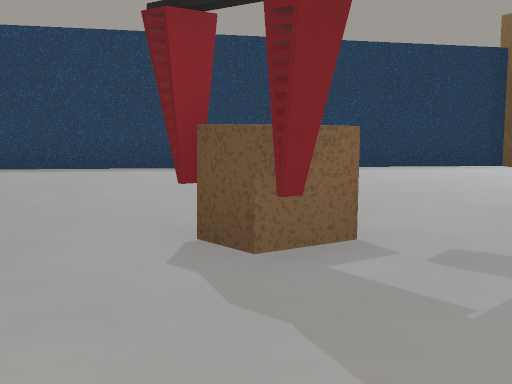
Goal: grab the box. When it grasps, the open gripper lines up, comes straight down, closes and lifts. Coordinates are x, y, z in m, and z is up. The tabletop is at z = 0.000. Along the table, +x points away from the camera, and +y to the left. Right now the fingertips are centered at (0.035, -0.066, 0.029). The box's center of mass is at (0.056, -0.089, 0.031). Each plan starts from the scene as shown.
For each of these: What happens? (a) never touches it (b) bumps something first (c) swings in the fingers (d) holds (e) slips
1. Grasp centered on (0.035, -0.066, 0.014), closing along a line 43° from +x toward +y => d
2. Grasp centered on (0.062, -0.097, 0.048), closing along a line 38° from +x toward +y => d
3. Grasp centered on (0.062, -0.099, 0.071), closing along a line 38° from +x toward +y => a
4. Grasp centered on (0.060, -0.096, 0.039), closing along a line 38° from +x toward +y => d
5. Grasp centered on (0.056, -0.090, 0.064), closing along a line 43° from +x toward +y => a
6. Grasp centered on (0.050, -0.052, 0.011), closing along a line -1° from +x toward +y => e
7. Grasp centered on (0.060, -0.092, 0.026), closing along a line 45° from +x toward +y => d
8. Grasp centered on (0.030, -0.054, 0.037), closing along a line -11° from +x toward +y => b
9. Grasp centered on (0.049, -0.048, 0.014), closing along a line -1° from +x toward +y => e
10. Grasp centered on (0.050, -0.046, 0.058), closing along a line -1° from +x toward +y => e
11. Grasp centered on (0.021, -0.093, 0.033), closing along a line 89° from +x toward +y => e
